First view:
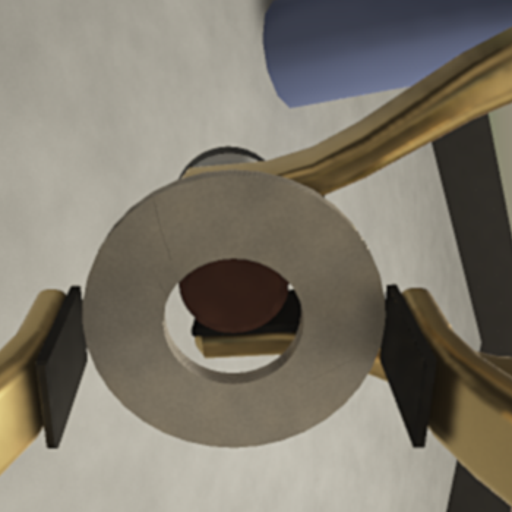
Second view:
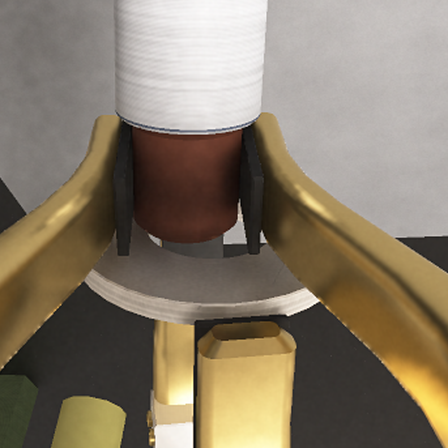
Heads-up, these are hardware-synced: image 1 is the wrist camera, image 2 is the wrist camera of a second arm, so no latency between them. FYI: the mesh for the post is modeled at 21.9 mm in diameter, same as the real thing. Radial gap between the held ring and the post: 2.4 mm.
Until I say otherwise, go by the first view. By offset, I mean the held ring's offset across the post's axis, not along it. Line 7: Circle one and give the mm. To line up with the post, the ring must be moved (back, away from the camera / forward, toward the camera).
Forward, toward the camera, 5.2 mm

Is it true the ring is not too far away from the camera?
No
